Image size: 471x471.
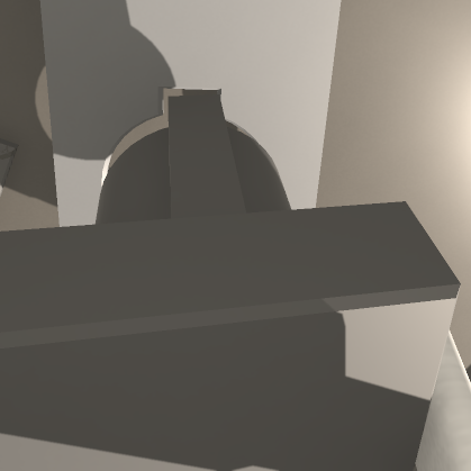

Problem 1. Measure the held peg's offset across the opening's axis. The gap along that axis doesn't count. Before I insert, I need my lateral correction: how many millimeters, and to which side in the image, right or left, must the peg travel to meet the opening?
2 mm, left

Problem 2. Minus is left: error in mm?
2 mm

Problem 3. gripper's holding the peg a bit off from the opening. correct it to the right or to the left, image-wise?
to the left

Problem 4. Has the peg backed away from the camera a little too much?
No

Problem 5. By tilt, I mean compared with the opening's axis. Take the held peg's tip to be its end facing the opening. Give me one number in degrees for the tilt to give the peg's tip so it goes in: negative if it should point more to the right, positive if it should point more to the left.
-7°

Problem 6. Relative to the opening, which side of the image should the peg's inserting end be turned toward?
Right
